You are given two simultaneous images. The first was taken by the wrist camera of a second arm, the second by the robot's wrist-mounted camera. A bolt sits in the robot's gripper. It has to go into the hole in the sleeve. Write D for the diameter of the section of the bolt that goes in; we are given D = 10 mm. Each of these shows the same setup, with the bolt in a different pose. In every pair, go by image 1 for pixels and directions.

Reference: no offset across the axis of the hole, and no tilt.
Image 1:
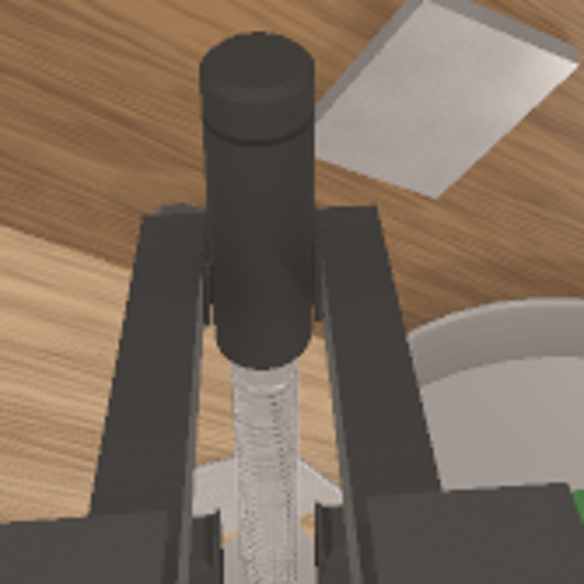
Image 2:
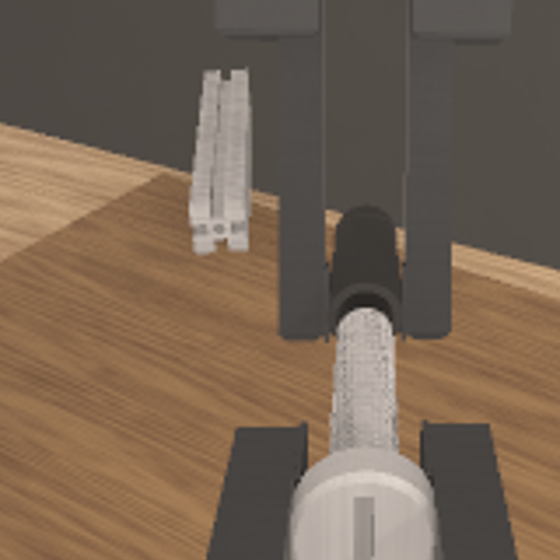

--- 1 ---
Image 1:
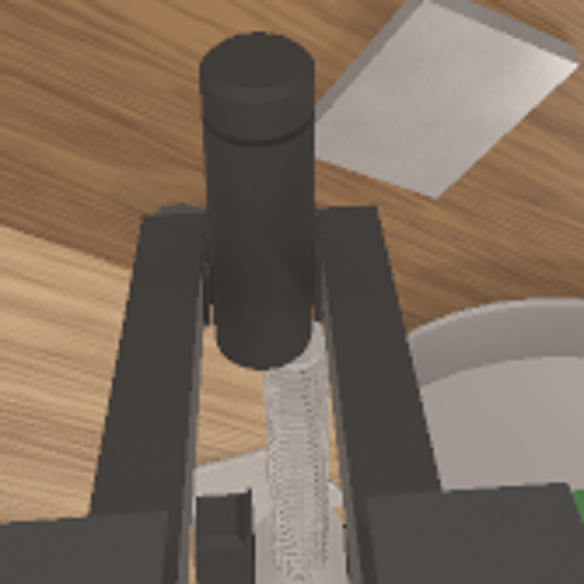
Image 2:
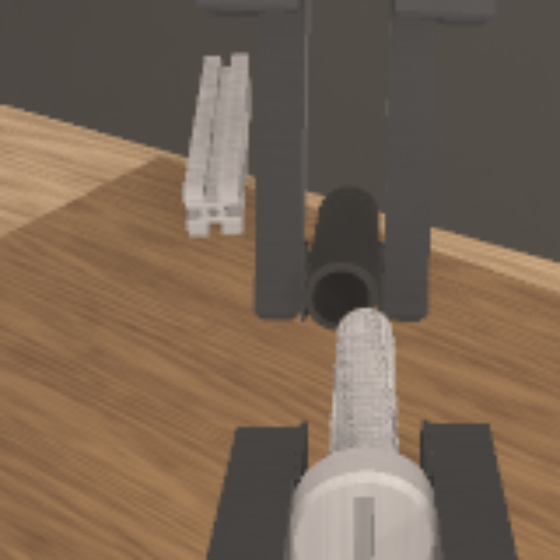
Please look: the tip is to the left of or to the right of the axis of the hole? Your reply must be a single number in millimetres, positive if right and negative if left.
4
